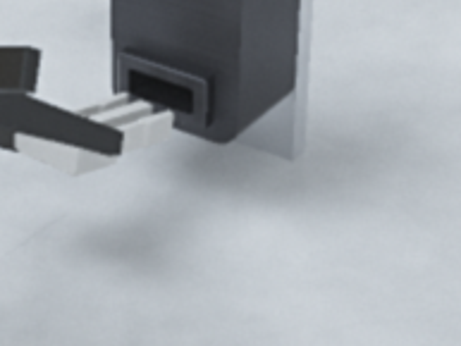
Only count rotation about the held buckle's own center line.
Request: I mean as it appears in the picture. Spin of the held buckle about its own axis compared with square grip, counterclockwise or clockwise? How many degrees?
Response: clockwise, 15.6°
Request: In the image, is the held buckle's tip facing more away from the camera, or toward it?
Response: away
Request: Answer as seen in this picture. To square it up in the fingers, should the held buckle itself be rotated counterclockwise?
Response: yes
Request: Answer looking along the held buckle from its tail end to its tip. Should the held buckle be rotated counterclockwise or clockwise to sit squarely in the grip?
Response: counterclockwise
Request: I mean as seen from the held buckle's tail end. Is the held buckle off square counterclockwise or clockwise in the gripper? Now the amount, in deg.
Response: clockwise, 15.6°
